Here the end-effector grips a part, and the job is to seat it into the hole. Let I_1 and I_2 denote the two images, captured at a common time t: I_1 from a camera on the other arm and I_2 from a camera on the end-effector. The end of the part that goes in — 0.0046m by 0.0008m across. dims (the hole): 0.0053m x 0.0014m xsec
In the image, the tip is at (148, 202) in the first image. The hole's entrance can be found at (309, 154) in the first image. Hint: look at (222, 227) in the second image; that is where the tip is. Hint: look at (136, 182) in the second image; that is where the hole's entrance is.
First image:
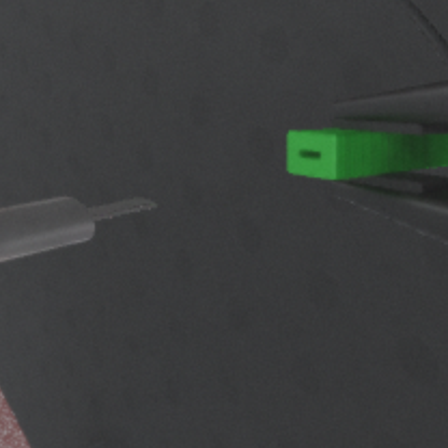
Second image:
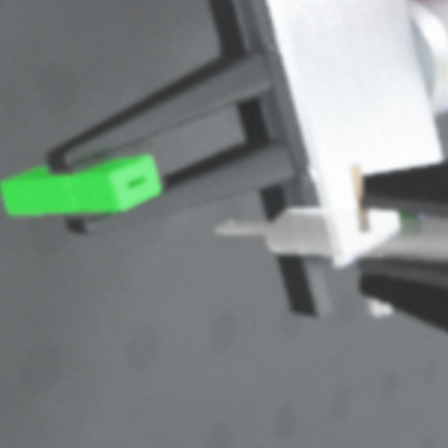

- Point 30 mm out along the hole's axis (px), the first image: (175, 165)
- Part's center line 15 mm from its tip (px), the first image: (67, 219)
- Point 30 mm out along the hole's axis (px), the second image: (245, 174)
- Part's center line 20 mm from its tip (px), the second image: (319, 231)
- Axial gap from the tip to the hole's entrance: 29.5 mm
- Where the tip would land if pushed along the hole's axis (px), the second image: (115, 228)
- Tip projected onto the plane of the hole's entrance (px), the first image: (275, 186)
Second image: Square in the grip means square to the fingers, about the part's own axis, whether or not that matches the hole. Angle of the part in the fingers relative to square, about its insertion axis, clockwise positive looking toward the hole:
-15°
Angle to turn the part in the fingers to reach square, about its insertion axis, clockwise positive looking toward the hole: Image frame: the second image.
+15°
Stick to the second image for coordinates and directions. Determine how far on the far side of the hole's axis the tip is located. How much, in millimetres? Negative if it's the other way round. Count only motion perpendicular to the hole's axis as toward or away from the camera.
-6.3
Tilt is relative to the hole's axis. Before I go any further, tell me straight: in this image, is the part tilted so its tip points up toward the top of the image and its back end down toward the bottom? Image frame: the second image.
Yes
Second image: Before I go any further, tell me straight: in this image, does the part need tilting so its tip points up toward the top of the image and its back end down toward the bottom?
No
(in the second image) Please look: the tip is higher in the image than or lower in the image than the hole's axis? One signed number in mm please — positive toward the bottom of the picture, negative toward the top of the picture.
9.3
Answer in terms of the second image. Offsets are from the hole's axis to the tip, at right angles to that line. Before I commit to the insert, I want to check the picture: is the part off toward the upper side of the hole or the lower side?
It's off toward the lower side in the picture.
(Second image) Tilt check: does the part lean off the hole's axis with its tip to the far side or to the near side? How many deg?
Near side, 4 degrees
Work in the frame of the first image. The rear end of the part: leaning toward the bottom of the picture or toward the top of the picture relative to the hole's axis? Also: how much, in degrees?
Down, 4 degrees
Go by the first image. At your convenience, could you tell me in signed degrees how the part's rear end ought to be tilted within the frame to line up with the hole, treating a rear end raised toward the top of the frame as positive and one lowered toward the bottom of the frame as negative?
+4°
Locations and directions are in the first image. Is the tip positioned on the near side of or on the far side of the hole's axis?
Far side
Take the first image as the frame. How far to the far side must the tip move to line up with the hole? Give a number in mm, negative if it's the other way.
-9.9
